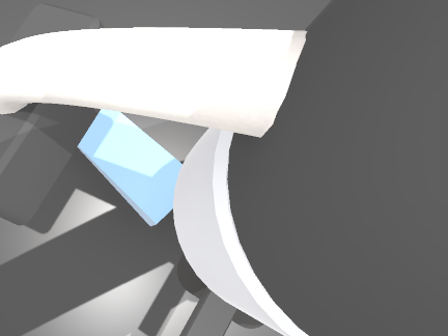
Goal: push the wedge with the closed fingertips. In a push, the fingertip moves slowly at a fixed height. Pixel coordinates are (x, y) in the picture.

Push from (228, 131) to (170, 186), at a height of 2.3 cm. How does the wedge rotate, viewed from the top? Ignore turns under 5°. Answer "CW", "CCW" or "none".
CW
